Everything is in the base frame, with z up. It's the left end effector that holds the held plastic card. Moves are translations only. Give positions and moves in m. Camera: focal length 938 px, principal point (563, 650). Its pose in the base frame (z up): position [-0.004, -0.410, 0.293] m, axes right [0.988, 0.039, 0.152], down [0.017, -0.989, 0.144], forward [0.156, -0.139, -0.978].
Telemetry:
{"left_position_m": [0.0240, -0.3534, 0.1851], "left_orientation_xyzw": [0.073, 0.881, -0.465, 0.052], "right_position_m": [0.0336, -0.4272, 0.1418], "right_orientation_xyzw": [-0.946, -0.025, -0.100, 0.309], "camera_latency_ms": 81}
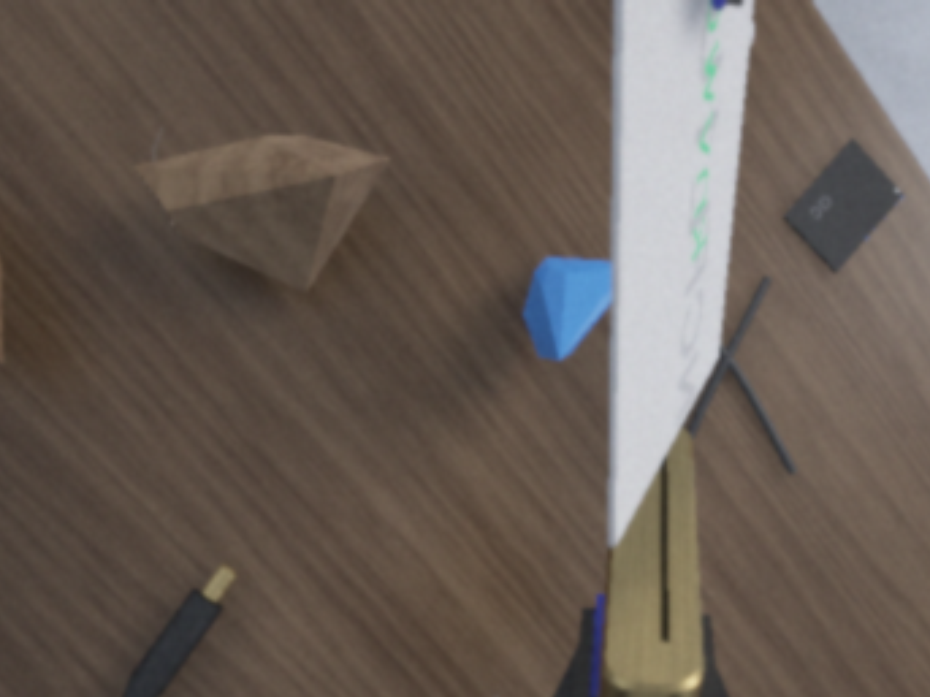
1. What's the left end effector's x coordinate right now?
0.0240
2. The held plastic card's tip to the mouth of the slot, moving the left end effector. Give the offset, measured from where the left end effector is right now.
[-0.0004, -0.0123, 0.0008]
